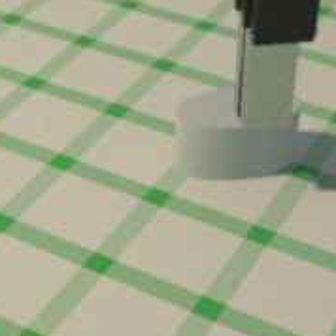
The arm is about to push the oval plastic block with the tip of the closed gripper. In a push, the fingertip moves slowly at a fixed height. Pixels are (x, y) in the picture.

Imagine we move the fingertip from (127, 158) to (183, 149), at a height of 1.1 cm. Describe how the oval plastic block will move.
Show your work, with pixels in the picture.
In the picture, it goes mostly right.
The center of mass is at (236, 132). Projected to the push's height, it's at (235, 141).
The push's line passes through the center of mass.
Pushing right, through the center of mass, slides it with almost no turn.
Answer: It slides along with almost no turn.
